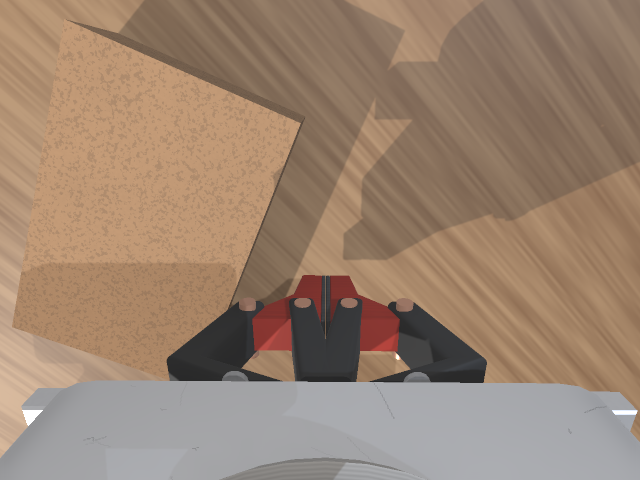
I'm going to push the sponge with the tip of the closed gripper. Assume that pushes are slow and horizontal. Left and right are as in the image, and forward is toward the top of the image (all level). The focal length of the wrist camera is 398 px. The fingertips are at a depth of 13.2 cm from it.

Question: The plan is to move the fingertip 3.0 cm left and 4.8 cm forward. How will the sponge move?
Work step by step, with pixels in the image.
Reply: The push goes from (325, 288) to (222, 142).
In the image, it goes mostly up.
The center of mass is at (159, 221).
The push's line passes right of the center of mass.
Pushing up, right of the center of mass, turns it counterclockwise.
Answer: It slides, and turns counterclockwise by about 35° (seen from above).

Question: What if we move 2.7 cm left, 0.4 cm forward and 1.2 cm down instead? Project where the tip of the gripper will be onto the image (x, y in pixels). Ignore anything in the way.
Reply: (250, 263)

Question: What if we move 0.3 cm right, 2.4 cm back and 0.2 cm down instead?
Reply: (335, 346)
